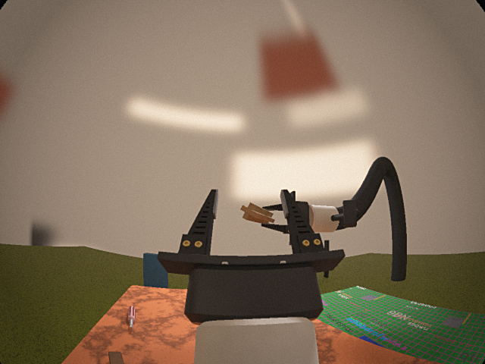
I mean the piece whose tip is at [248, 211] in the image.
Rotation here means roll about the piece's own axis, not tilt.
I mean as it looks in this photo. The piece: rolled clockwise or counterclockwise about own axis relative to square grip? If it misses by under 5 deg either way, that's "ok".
Clockwise
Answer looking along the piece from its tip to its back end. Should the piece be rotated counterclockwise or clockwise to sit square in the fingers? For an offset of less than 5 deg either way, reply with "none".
Counterclockwise
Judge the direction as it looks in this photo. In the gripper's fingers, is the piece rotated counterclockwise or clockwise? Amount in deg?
29 deg clockwise
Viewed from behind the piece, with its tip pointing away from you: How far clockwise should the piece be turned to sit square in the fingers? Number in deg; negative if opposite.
29
